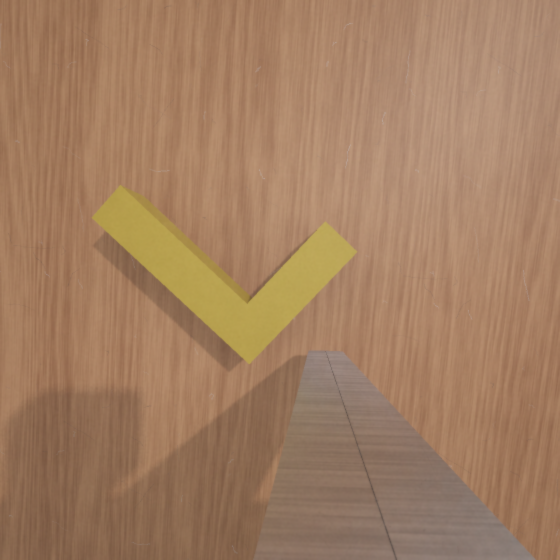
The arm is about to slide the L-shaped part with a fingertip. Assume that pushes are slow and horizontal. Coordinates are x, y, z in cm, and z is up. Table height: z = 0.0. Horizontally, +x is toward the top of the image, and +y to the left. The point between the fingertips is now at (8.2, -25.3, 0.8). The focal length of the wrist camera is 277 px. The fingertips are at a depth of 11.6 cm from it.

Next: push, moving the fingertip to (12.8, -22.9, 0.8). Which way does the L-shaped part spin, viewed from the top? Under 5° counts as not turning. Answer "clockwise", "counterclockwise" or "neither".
counterclockwise
